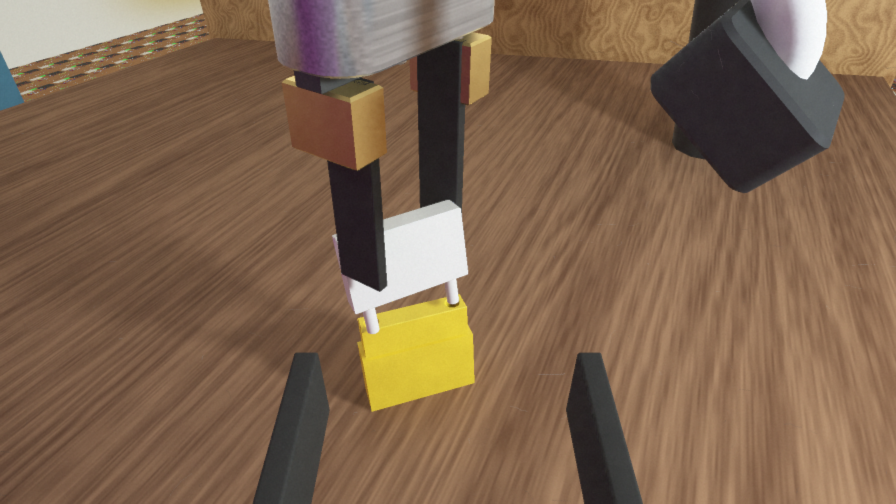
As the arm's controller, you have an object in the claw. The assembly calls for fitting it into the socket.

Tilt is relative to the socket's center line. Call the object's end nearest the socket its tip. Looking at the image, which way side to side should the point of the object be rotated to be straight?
Left
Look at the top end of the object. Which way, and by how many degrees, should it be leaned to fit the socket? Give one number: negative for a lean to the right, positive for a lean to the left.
-3.3°
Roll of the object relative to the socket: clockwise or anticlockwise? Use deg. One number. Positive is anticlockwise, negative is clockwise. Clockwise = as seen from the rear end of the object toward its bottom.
+7.6
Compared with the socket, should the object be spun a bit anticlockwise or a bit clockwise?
clockwise
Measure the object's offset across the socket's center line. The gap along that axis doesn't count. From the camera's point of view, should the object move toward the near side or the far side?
Toward the far side.
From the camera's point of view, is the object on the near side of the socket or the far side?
The near side.
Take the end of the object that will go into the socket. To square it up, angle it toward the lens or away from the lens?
Away from the lens
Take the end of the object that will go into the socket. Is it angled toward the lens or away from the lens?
Toward the lens
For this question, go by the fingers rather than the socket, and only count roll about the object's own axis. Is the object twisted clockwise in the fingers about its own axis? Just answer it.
Yes
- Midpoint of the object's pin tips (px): x=414, y=315
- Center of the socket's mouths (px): x=412, y=312
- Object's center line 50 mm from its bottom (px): x=397, y=223
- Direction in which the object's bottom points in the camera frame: [0.11, 0.86, 0.50]
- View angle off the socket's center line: 51.0°
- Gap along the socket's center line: 3.8 mm
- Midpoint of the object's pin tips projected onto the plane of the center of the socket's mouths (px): x=414, y=321
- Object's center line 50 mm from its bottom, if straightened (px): x=404, y=225
